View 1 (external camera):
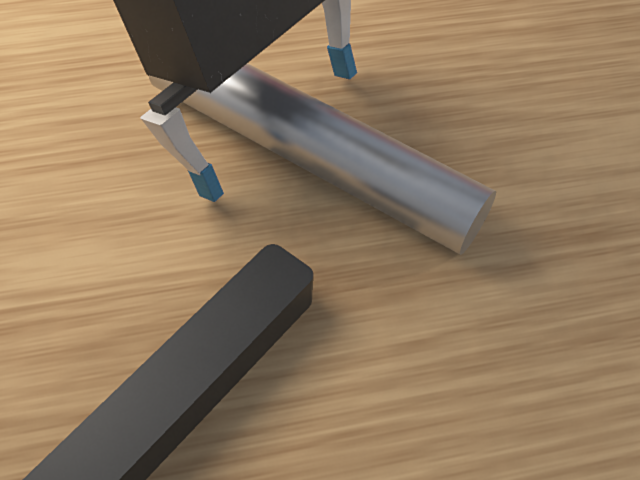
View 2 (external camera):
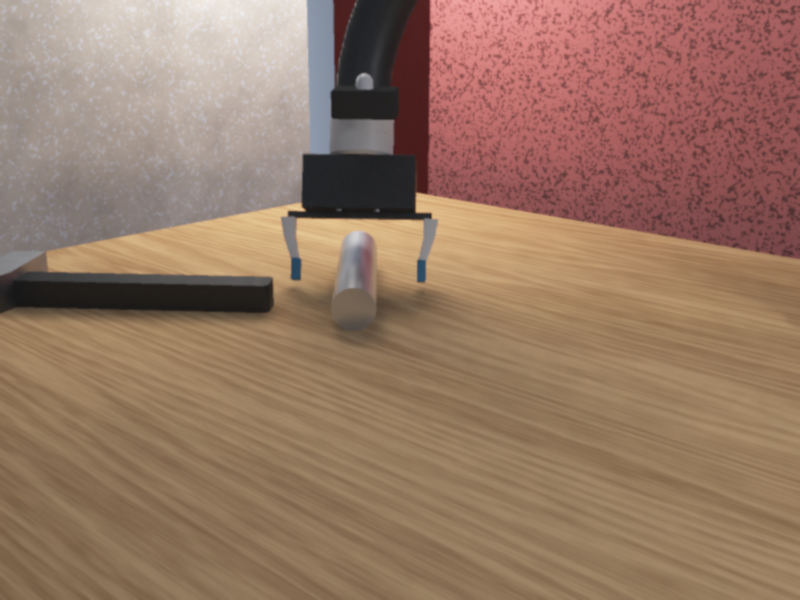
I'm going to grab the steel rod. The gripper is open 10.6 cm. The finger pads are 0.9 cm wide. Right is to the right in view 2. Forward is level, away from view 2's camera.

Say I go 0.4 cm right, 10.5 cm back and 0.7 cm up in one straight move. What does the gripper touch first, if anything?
Nothing
